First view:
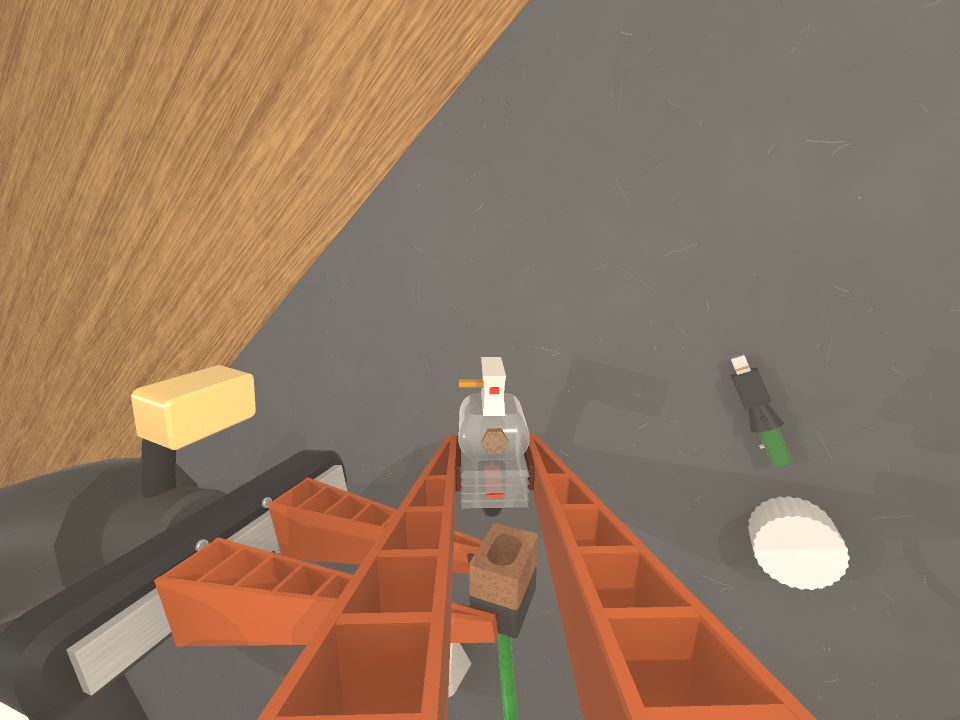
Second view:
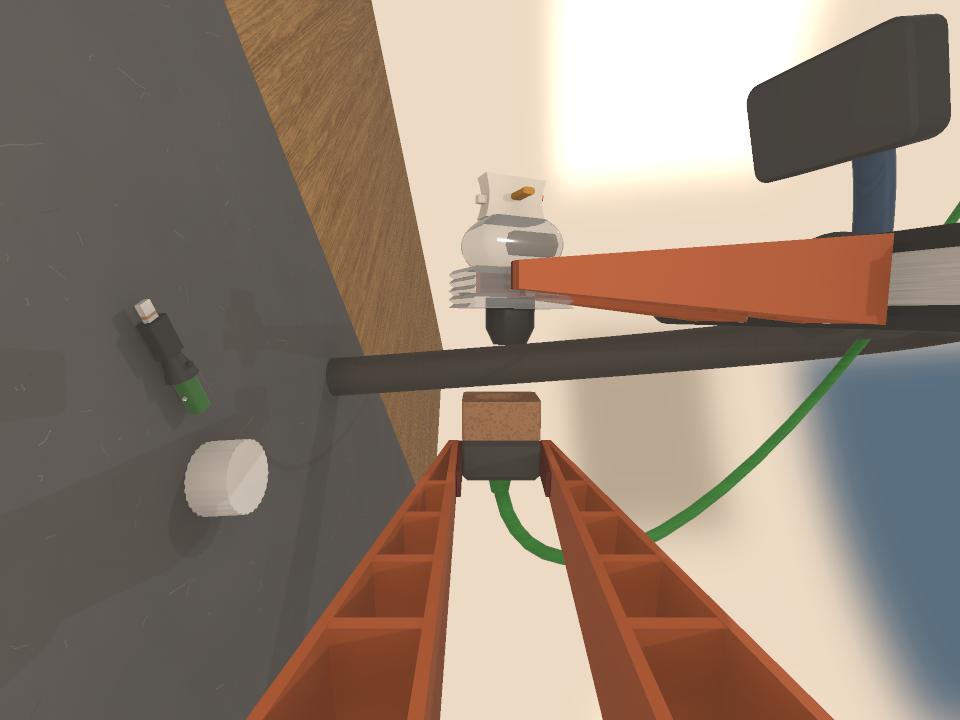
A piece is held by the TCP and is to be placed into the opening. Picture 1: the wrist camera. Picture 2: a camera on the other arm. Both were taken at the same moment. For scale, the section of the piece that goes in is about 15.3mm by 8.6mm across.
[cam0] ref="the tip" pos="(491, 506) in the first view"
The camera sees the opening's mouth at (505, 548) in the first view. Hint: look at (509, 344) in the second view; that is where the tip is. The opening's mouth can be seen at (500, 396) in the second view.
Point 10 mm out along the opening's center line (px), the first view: (505, 522)
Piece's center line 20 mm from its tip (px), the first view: (492, 450)
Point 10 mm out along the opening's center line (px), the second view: (500, 364)
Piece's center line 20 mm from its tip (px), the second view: (510, 276)
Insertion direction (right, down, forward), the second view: [0.00, 0.99, 0.11]
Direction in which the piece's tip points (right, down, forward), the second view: [-0.01, 0.99, 0.10]
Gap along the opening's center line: 16.6 mm
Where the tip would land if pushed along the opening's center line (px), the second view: (509, 398)
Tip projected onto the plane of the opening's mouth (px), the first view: (491, 550)
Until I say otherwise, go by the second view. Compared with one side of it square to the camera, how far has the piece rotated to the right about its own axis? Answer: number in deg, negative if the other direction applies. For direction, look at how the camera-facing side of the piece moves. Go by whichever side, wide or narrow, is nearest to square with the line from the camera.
28
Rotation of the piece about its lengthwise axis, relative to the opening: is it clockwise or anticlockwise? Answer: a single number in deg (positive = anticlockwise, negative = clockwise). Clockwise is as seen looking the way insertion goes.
24
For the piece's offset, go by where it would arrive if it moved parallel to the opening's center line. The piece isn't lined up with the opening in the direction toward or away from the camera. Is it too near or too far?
Too near
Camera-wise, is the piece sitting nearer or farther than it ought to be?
nearer
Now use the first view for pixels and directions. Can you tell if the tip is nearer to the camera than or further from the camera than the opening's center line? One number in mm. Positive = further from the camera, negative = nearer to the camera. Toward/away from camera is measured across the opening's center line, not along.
-1.1
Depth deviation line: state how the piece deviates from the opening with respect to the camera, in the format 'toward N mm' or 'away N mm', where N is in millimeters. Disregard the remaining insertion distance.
toward 1.1 mm
